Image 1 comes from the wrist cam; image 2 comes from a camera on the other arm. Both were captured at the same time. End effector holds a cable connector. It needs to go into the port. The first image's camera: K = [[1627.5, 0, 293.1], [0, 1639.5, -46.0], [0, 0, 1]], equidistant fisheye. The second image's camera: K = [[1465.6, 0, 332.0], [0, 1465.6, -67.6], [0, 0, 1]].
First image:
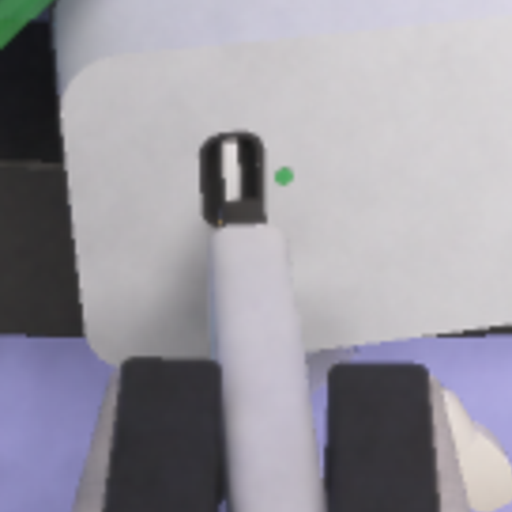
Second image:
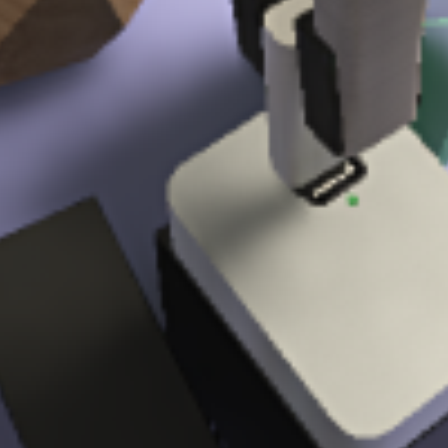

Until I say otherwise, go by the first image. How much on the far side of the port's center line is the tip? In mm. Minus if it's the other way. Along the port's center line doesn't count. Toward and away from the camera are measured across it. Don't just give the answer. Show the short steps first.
The first image: tip at (241, 237), port at (232, 180)
The second image: tip at (317, 175), port at (332, 177)
Let g be the gap along the axis, d the offset away from the first image's camera, and s the offset to the right in the first image
s ≈ -0.4 mm
In the first image it looks 5.9 mm out along the axis: 0.6 g + 0.8 d = 5.9
In the second image it looks 0.0 mm out along the axis: 0.45 g - 0.7 d - 0.55 s = 0.0
Solving: g = 5.1 mm, d = 3.6 mm
Answer: 3.6
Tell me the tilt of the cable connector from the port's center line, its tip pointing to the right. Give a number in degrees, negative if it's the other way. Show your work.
Tip at (241, 237)
30 mm back along its center line: (265, 446)
If it were straight, that would be at (290, 442)
The difference has a component of 24.8 px to the left
At about 11.29 px/mm, that's 24.8 / 11.29 = 2.2 mm
Its back end leans asin(2.2 / 30) = 4° that way, so its tip points to the right
Answer: 4
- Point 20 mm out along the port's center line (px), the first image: (261, 303)
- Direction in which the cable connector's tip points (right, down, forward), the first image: [-0.09, -0.47, 0.88]
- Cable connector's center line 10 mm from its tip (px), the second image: (317, 143)
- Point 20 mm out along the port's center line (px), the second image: (338, 119)
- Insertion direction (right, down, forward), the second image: [-0.05, 0.59, 0.81]
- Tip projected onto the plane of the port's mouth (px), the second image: (316, 189)
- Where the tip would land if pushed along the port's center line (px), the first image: (235, 208)
